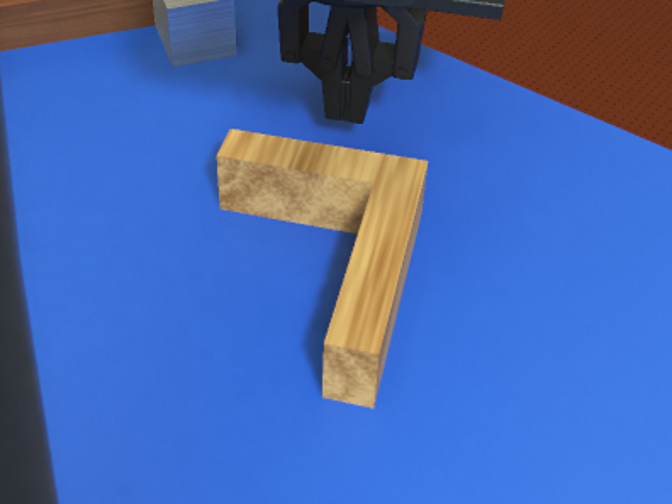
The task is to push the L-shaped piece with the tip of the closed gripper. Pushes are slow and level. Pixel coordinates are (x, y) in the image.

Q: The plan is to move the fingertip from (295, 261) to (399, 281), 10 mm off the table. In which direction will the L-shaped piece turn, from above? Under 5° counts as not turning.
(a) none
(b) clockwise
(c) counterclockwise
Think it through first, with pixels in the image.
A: In the image, it goes mostly right.
The center of mass is at (346, 234). Projected to the push's height, it's at (345, 240).
The push's line passes below the center of mass.
Pushing right, below the center of mass, turns it counterclockwise.
Answer: c
